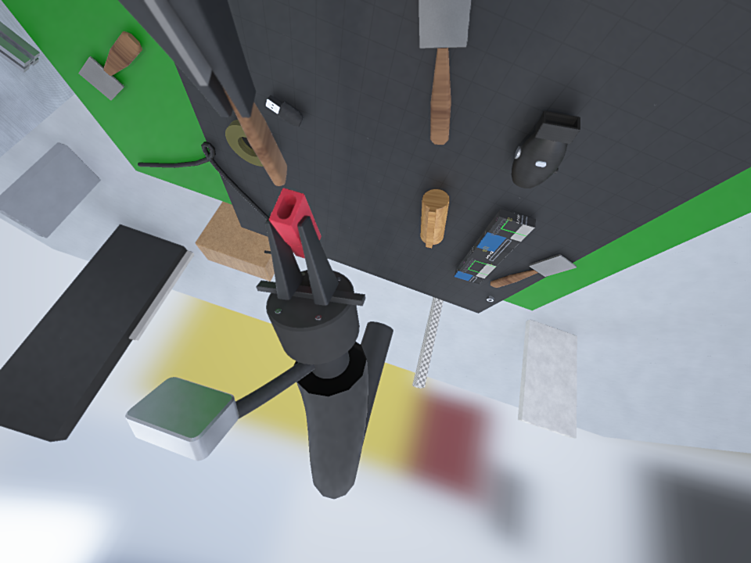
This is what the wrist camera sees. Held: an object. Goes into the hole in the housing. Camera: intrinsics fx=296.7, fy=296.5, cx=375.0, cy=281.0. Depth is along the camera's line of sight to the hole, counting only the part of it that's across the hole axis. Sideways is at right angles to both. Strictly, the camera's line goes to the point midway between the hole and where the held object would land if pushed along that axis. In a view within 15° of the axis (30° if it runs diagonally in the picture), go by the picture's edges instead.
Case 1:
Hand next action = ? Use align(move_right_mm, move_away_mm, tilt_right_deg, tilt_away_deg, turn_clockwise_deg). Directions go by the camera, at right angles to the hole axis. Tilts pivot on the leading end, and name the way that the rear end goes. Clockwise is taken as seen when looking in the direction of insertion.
align(-5.6, -5.8, 1, -1, 14)

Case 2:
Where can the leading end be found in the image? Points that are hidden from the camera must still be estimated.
(282, 178)

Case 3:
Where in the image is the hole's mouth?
(286, 206)

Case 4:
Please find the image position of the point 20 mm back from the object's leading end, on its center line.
(269, 154)

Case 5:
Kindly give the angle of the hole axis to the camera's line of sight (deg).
32

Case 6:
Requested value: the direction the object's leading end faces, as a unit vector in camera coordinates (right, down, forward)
[0.02, 0.26, 0.97]

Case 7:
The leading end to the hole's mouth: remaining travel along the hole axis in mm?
18.5 mm

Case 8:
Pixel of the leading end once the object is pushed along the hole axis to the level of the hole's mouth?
(291, 195)
